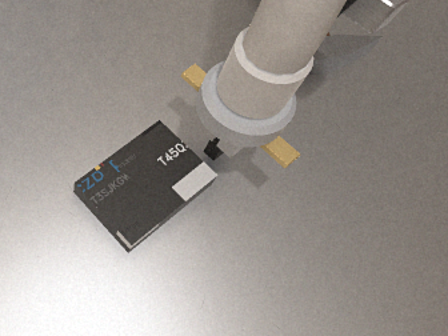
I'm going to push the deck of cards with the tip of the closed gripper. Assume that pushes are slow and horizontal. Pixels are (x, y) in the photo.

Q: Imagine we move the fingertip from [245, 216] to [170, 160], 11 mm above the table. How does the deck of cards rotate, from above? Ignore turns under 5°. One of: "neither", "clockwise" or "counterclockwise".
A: counterclockwise
